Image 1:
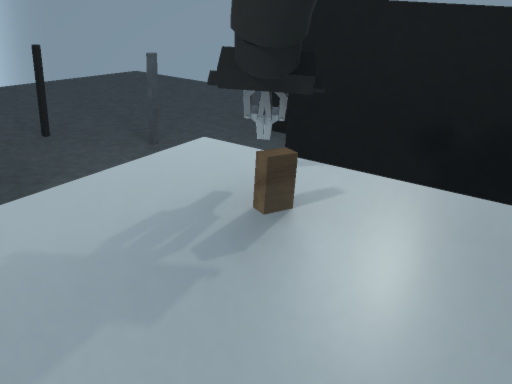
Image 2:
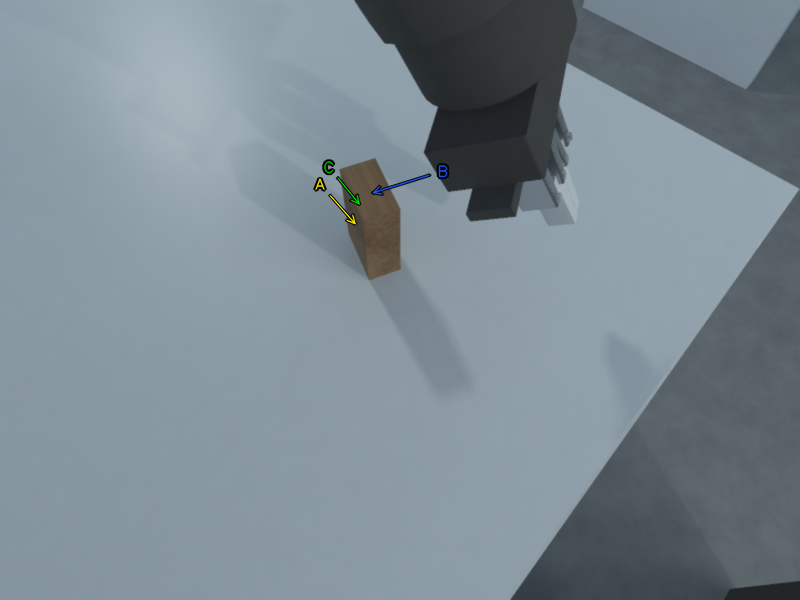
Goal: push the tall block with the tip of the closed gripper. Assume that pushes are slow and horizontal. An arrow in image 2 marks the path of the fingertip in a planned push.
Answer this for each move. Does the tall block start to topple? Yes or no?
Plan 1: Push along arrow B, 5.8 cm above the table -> Yes
